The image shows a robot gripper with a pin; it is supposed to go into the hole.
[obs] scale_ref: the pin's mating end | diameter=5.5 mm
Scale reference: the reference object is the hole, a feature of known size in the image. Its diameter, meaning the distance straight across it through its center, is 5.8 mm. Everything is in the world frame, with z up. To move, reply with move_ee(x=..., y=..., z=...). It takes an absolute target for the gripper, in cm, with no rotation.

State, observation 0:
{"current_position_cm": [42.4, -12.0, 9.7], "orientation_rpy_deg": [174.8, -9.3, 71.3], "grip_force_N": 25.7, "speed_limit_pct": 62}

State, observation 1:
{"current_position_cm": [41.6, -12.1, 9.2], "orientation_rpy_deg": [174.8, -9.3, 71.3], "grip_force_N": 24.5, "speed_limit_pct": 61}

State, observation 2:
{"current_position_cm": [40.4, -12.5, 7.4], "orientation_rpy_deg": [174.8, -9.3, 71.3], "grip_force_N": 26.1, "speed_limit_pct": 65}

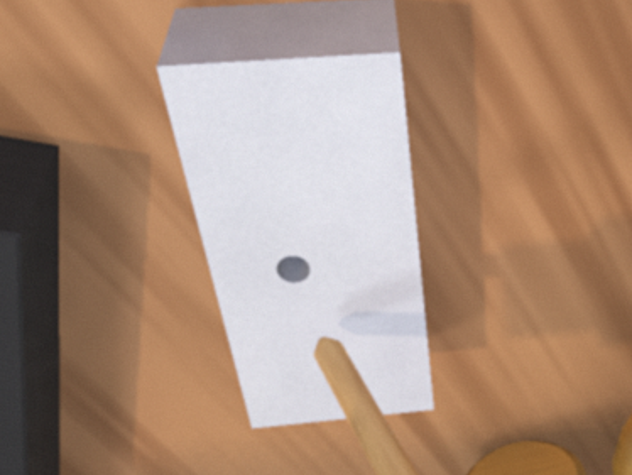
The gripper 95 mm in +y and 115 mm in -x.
move_ee(x=28.9, y=-3.0, z=7.4)
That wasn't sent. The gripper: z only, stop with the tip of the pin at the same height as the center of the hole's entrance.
move_ee(x=40.4, y=-12.5, z=6.8)
